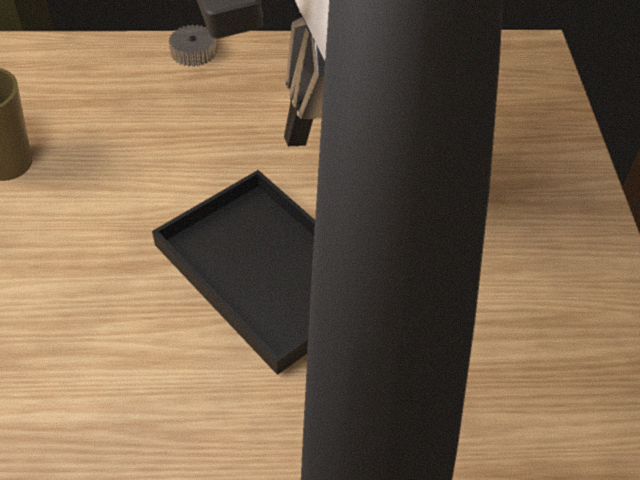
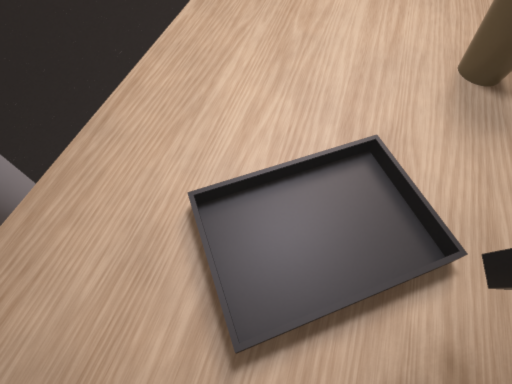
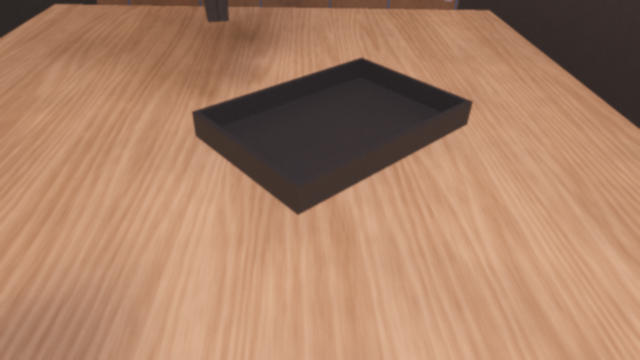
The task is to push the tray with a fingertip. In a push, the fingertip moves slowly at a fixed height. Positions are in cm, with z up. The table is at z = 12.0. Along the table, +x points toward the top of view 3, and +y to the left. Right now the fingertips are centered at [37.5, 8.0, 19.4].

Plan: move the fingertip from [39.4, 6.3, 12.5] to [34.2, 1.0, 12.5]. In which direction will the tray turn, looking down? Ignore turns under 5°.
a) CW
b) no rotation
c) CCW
c
